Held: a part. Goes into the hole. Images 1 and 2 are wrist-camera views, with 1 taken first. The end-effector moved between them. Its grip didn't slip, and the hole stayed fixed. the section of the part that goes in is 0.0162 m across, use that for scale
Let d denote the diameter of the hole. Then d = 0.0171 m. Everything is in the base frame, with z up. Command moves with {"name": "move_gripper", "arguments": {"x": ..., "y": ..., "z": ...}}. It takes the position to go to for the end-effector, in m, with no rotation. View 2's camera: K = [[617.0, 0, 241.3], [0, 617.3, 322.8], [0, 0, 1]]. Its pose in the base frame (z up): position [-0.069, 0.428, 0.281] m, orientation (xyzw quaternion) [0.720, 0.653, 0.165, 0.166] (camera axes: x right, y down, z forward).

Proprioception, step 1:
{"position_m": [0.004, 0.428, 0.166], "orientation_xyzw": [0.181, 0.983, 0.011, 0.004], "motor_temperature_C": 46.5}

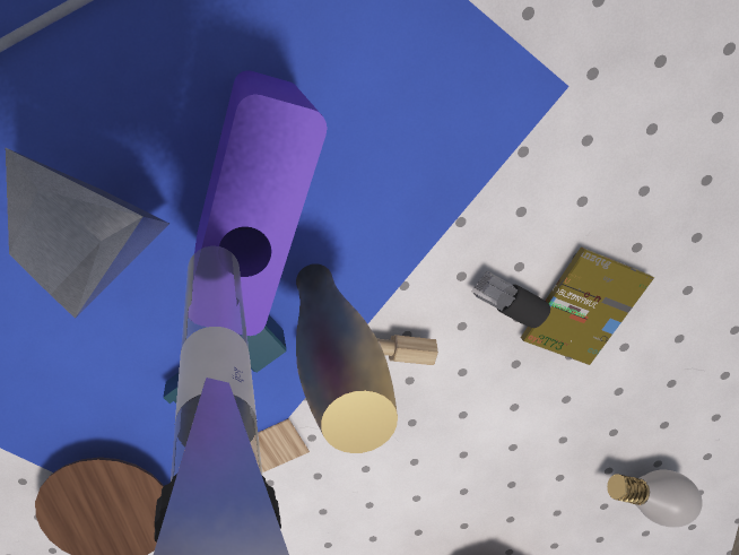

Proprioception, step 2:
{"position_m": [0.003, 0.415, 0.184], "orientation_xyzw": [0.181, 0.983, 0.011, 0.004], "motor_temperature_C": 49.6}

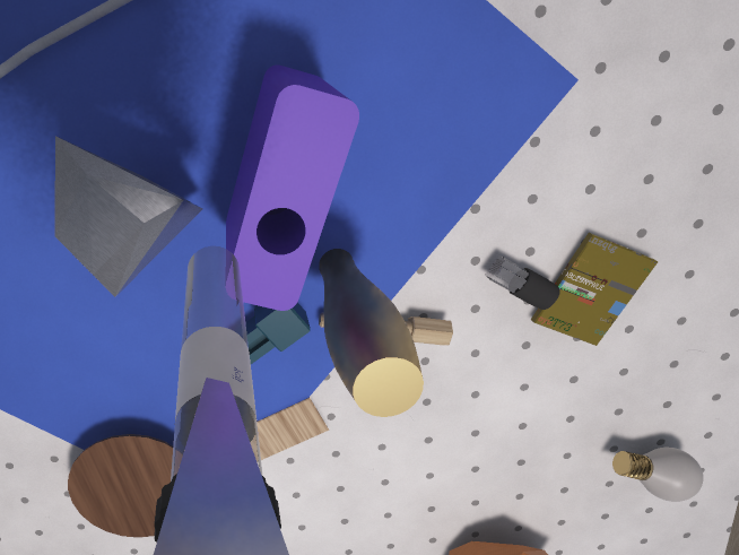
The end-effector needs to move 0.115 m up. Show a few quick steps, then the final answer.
Now at [0.003, 0.415, 0.184]
Move by [0.000, 0.000, 0.115]
x: 0.003 + 0.000 = 0.003
y: 0.415 + 0.000 = 0.415
z: 0.184 + 0.115 = 0.299
Answer: {"name": "move_gripper", "arguments": {"x": 0.003, "y": 0.415, "z": 0.299}}

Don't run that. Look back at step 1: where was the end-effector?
[0.004, 0.428, 0.166]

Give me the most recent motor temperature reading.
49.6 C

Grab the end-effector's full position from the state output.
[0.003, 0.415, 0.184]
